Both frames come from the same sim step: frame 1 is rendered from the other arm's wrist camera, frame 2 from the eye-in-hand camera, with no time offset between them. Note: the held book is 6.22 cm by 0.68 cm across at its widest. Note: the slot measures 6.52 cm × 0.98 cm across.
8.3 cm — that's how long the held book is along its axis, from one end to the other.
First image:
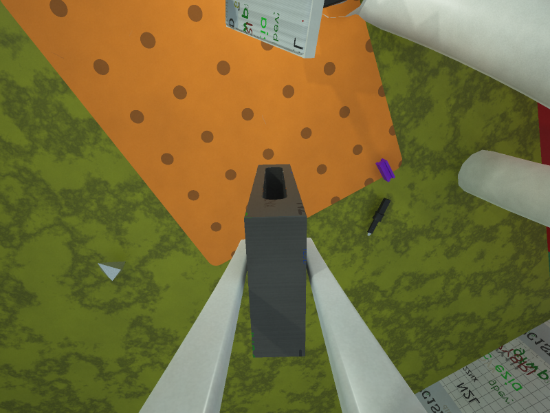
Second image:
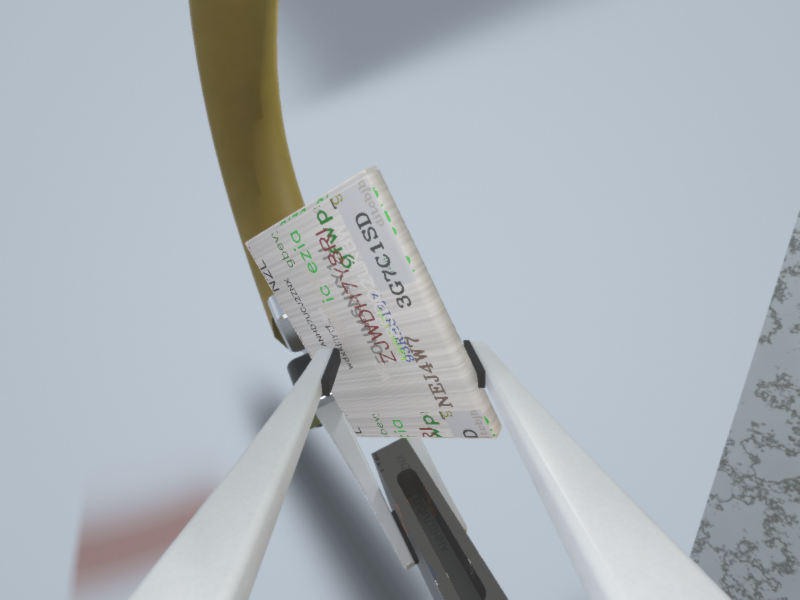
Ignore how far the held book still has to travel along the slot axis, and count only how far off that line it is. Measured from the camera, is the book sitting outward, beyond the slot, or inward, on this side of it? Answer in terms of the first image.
Outward
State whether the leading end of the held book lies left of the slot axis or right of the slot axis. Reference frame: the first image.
Left
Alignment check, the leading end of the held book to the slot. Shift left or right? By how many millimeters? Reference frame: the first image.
Right, 3.0 mm
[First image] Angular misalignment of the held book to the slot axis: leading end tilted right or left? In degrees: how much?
Left, 7 deg
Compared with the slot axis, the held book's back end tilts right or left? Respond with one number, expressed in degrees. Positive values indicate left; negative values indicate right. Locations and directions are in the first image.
-7
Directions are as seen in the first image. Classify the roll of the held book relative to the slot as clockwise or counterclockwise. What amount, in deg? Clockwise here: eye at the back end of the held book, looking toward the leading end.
Counterclockwise, 35 deg
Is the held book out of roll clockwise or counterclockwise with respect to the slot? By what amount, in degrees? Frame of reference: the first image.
Counterclockwise, 35 deg
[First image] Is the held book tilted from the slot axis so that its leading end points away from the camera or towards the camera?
Away
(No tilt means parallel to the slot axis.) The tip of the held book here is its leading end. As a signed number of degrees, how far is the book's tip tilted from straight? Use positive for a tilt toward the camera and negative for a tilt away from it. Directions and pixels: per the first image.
-21°
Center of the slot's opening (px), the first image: (274, 179)
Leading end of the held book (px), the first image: (263, 39)
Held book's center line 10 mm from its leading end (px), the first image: (265, 11)
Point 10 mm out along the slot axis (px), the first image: (273, 159)
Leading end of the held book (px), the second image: (421, 433)
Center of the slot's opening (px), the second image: (435, 527)
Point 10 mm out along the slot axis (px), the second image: (431, 513)
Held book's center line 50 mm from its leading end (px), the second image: (353, 306)
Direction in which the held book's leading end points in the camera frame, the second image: [0.44, 0.87, 0.22]
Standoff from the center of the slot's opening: 61.0 mm
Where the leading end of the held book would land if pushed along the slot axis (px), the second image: (446, 531)
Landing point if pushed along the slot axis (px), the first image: (268, 177)
